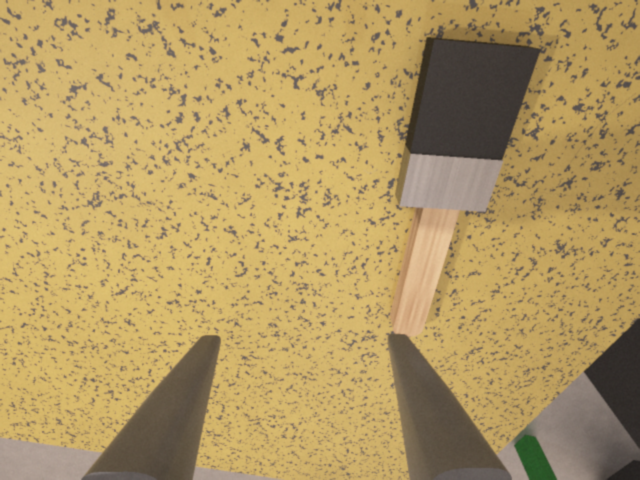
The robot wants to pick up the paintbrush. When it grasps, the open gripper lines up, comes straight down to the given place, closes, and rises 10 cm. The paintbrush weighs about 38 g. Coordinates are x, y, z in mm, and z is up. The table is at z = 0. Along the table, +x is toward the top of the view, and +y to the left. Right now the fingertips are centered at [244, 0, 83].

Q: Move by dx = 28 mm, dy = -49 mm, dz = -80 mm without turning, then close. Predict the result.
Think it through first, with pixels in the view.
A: Open fingertips: [350, 173] and [468, 173]
Their height above the table: 3 mm
Way in: a finger hits the paintbrush at [485, 179].
Answer: A finger hits the paintbrush on the way in.
